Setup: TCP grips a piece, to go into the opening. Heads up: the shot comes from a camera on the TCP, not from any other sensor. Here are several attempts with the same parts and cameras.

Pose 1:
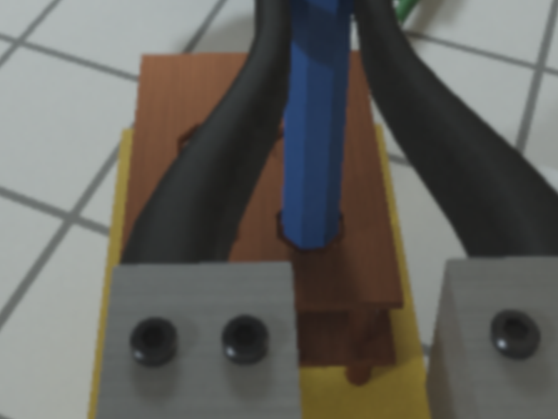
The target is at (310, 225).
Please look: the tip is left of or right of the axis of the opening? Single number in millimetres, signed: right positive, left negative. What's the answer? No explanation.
0.0

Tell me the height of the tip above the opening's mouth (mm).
0.1 mm

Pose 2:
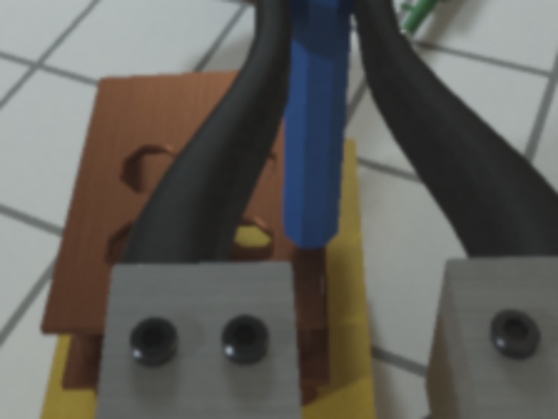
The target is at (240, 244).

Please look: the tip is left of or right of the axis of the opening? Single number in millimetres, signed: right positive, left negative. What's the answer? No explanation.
12.8

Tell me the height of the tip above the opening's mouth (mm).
2.3 mm

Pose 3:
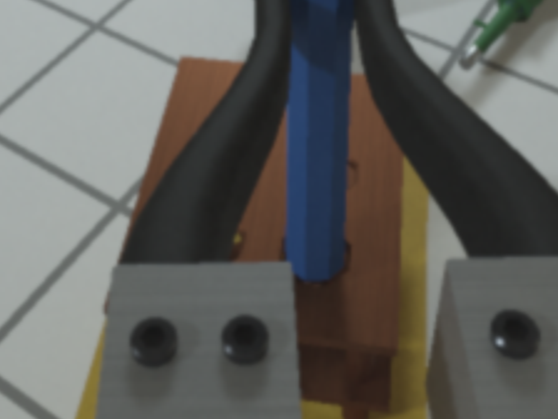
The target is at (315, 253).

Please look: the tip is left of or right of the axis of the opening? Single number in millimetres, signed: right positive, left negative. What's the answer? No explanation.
-0.2

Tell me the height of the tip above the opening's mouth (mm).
1.0 mm

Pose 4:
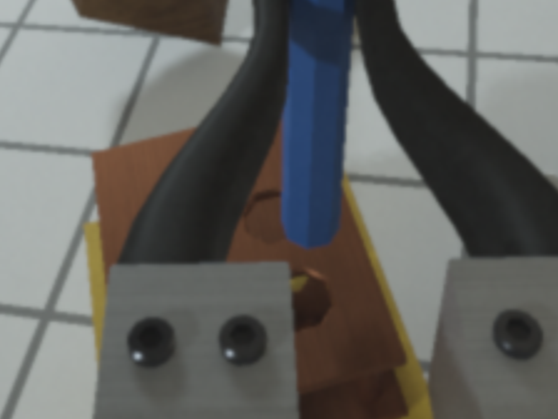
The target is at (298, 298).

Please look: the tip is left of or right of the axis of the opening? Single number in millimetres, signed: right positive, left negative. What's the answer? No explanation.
3.7

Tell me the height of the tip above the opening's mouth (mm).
9.4 mm

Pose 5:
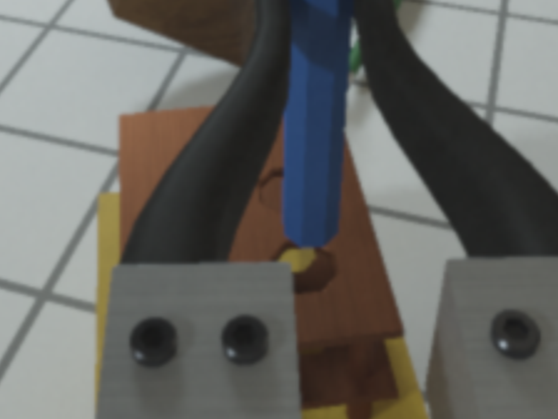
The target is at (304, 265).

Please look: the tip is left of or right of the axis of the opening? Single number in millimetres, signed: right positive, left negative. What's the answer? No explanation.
0.9

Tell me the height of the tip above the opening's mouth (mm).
9.3 mm

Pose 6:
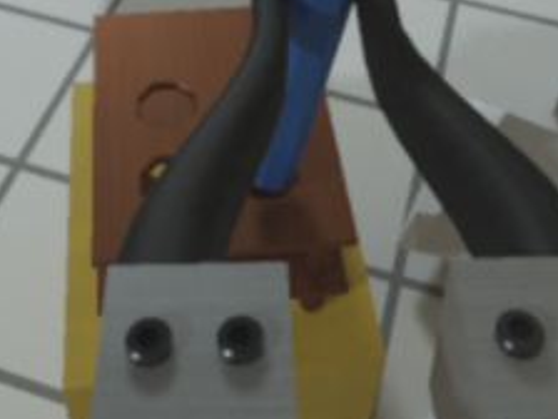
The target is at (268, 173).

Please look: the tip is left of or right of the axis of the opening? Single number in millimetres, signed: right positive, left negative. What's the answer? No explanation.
0.3

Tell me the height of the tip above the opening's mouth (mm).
3.6 mm

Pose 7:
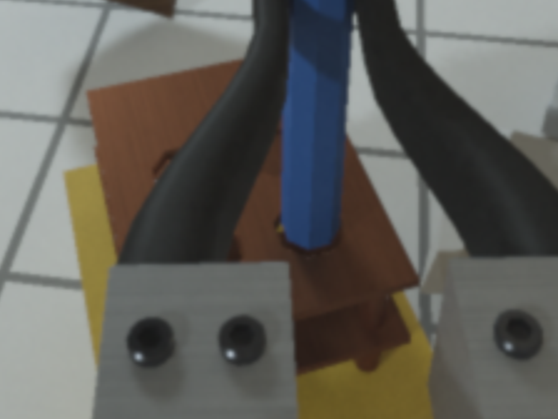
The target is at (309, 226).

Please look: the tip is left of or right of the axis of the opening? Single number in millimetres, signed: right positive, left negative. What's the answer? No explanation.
0.1

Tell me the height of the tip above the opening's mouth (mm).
1.0 mm

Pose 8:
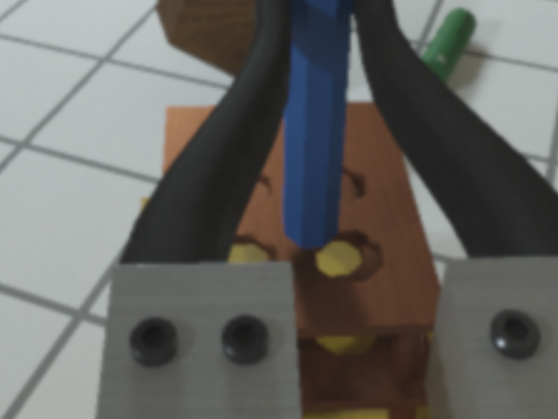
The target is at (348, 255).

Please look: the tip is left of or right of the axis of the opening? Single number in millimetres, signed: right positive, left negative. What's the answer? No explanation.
-6.9

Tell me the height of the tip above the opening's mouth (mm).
2.5 mm
